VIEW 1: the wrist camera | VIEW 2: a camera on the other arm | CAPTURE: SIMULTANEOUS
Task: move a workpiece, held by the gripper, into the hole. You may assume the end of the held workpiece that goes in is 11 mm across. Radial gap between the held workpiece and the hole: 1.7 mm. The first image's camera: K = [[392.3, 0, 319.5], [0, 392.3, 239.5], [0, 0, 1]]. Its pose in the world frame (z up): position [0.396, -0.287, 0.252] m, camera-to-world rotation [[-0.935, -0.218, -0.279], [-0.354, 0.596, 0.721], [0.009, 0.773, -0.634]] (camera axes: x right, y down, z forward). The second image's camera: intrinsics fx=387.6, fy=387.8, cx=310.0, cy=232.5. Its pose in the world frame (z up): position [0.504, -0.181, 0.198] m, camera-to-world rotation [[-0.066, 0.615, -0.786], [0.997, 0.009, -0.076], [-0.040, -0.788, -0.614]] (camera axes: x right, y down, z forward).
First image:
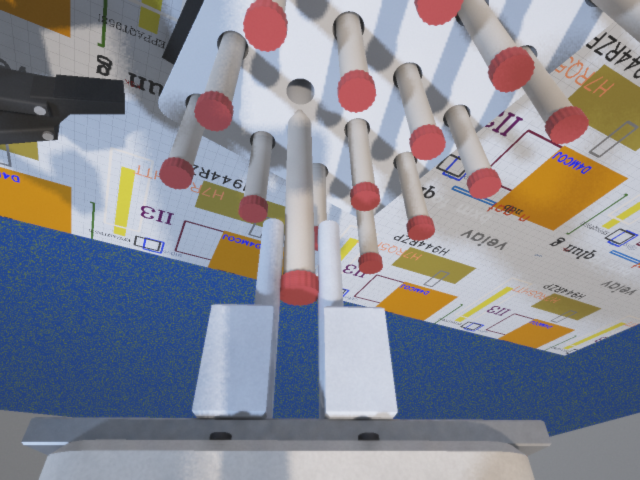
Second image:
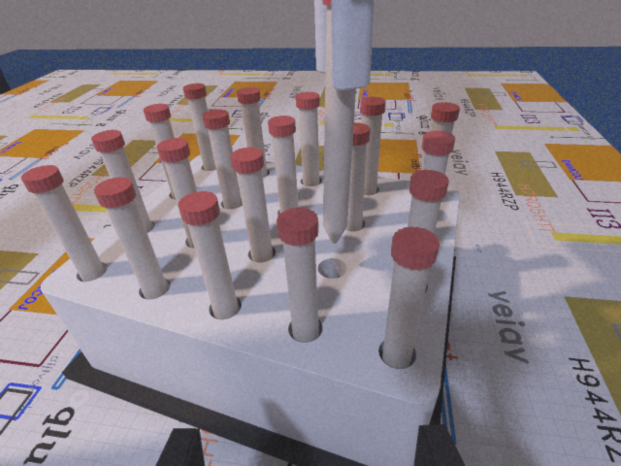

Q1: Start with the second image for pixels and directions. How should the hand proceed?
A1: It's lined up and straight, so push it straight in.
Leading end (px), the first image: (299, 111)
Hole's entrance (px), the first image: (300, 91)
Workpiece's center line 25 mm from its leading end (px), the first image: (299, 145)
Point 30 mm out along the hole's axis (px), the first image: (299, 126)
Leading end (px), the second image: (334, 241)
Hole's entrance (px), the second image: (332, 268)
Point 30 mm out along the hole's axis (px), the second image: (332, 217)
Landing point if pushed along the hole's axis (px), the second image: (334, 267)
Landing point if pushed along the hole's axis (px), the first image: (300, 93)
